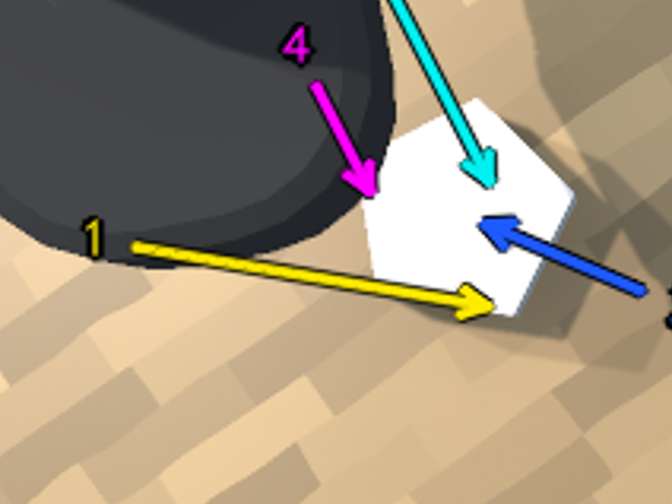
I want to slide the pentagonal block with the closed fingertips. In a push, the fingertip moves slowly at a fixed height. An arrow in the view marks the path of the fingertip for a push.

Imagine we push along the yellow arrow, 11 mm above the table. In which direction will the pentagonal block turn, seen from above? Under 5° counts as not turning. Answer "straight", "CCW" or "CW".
CCW
